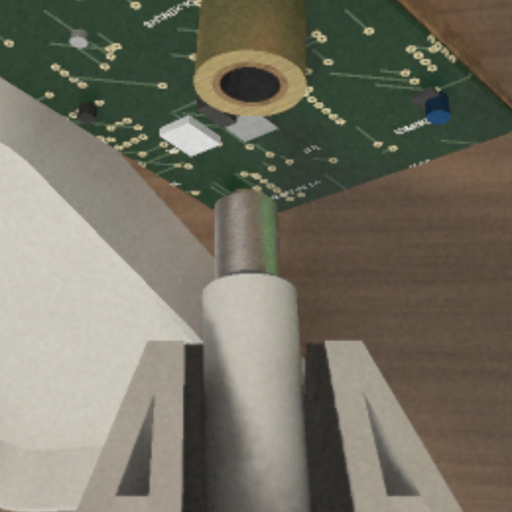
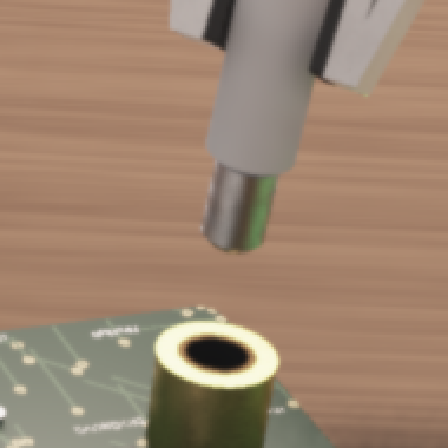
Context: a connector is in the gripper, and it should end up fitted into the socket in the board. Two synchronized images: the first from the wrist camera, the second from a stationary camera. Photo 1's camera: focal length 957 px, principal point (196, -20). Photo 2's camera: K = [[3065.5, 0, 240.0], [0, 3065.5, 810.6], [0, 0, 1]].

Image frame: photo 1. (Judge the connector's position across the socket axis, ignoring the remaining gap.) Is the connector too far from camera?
Yes
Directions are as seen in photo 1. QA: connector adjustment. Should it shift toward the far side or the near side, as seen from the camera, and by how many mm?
Near side, 2 mm
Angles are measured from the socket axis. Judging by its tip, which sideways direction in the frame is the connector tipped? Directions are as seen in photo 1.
Left
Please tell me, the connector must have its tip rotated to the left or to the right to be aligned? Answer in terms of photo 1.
To the right.
